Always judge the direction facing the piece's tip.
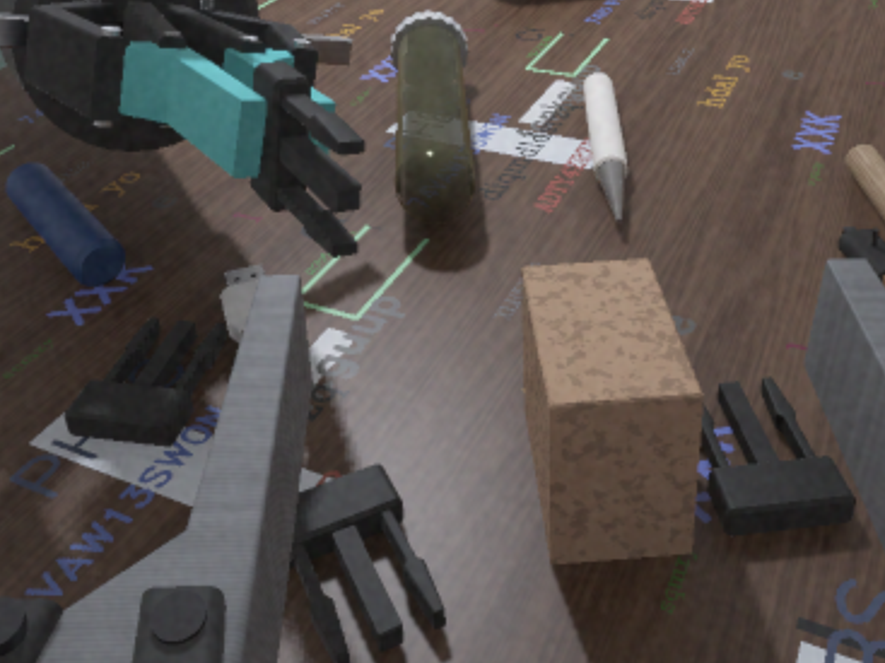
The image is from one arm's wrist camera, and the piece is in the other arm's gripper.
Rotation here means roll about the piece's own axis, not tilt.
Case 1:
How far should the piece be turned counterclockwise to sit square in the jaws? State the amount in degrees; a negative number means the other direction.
-6
